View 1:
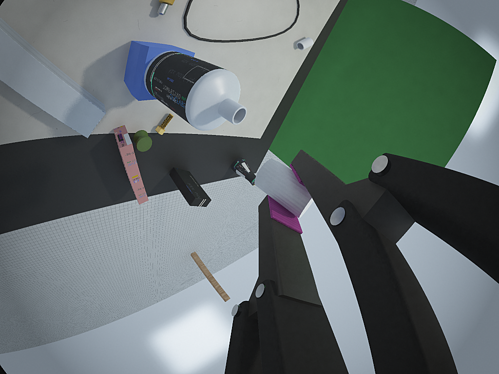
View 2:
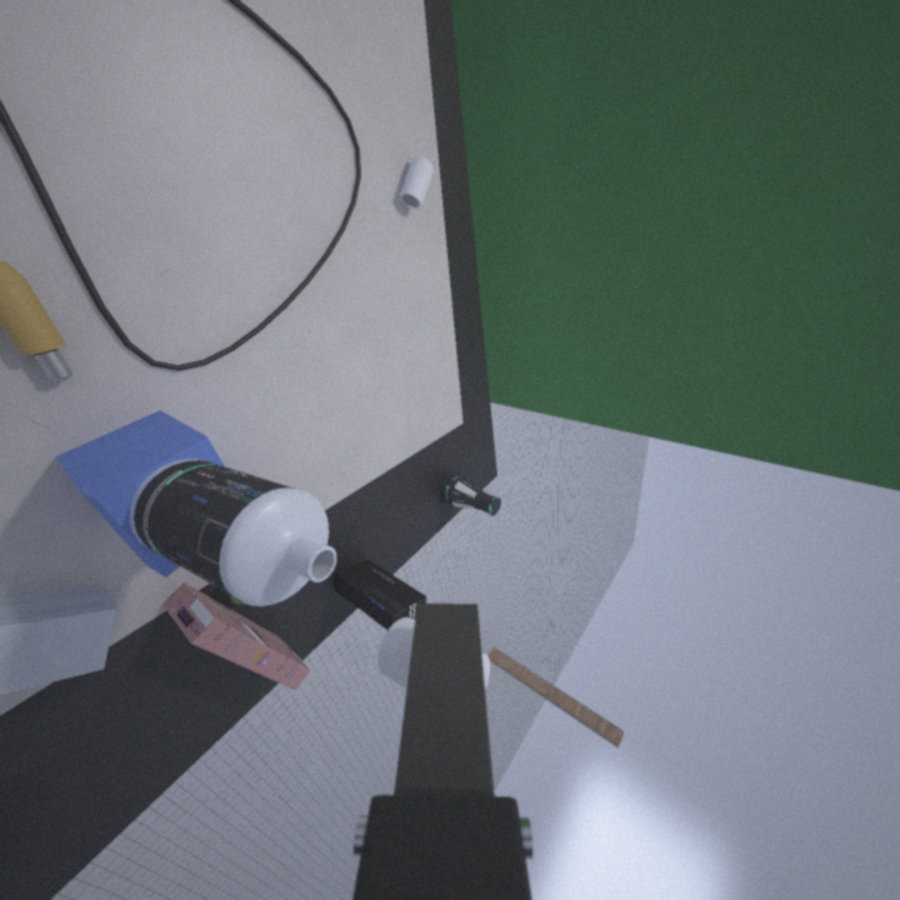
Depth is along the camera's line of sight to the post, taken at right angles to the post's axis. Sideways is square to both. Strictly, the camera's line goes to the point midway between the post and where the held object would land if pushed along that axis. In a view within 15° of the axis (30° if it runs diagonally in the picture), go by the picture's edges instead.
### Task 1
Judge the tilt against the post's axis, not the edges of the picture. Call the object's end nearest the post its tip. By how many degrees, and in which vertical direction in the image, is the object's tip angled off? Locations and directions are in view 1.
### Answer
3° down

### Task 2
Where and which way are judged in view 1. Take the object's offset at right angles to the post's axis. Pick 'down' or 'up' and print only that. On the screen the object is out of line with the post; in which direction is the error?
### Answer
down

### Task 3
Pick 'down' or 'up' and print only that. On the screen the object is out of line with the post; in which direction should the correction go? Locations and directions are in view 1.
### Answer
up

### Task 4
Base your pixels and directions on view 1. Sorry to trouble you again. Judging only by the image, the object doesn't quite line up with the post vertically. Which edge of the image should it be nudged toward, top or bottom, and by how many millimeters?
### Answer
Top, 17.8 mm

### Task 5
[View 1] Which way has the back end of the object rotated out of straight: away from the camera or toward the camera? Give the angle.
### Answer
Toward the camera, 4°
